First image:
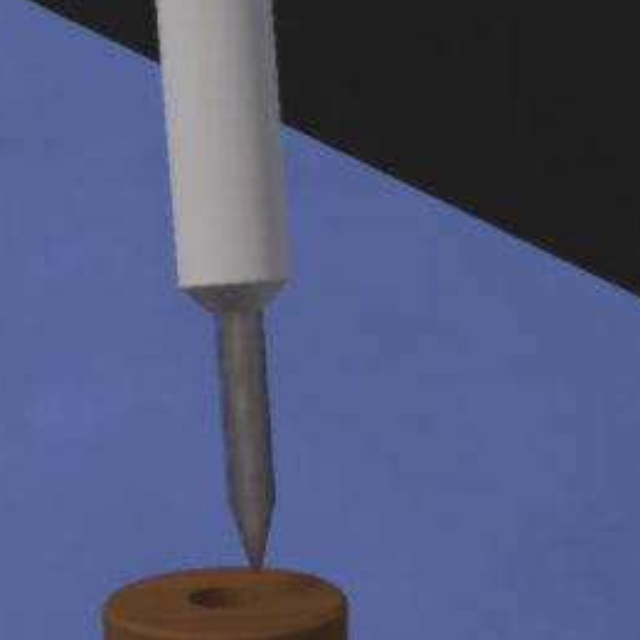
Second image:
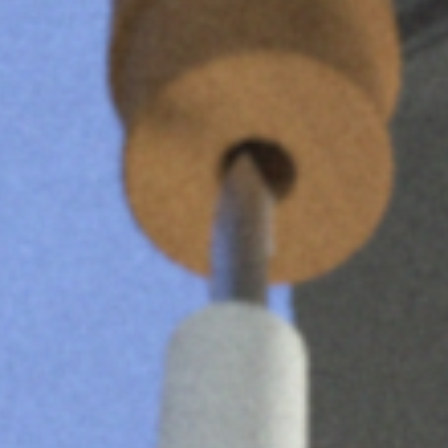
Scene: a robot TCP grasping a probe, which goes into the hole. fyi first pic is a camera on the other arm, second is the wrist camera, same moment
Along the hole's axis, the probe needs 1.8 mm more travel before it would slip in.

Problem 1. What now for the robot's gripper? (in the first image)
Tilt the probe's rear end 3° to the right and 4° nearer to the camera, pivoting on its tip. Move the probe 2 mm to the left. Then push it straight in.
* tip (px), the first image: (256, 573)
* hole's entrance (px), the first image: (224, 597)
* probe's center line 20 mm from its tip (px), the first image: (235, 288)
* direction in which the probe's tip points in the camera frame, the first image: [0.07, 0.99, 0.10]
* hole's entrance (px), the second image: (255, 173)
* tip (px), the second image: (245, 156)
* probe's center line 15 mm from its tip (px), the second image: (237, 301)
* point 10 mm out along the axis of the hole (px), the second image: (258, 256)
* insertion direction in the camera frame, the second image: [0.02, -0.37, 0.93]
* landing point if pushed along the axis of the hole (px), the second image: (244, 142)
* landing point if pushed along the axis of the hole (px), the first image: (257, 597)
